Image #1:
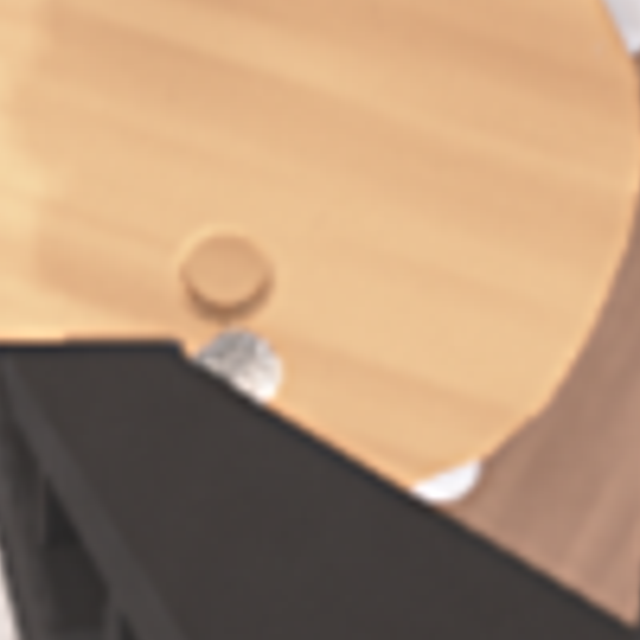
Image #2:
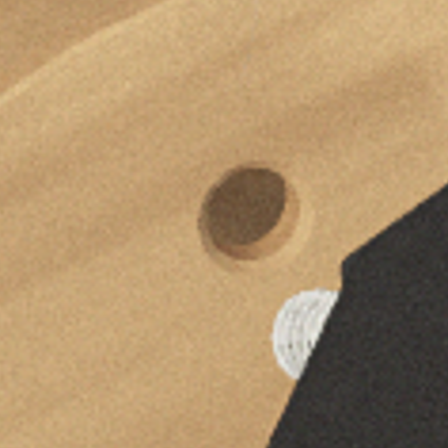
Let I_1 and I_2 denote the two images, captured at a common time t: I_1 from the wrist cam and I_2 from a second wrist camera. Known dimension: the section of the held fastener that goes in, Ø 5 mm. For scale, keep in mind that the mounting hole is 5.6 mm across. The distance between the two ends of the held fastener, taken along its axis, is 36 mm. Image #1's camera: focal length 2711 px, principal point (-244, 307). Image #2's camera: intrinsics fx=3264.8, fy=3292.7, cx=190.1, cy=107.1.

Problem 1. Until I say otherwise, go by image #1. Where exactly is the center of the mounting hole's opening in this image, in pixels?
(223, 275)
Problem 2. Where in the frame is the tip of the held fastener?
(243, 365)
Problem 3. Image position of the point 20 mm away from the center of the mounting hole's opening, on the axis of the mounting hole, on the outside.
(209, 355)
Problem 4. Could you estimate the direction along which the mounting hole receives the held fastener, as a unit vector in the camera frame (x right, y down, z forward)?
[0.21, -0.25, 0.95]
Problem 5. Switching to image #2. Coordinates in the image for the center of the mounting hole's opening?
(256, 218)
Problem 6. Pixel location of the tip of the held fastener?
(311, 336)
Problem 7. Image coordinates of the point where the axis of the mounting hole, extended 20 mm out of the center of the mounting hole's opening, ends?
(370, 345)
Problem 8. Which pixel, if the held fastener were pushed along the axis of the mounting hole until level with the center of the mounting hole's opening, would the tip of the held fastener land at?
(217, 226)
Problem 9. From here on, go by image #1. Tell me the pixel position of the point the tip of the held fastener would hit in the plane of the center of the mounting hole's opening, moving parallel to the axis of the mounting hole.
(252, 295)
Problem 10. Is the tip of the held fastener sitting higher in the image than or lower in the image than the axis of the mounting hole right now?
Lower
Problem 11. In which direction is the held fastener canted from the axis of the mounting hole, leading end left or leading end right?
Right
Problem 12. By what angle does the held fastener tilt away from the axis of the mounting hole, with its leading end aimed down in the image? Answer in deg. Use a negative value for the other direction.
-5
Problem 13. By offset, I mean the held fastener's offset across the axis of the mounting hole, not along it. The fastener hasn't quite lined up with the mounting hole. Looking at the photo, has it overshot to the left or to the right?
It has overshot to the right.
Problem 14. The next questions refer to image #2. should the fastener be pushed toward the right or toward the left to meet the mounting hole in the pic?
toward the right
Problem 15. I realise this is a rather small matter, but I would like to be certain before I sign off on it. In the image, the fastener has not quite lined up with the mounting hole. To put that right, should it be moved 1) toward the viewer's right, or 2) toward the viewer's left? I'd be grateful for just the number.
1
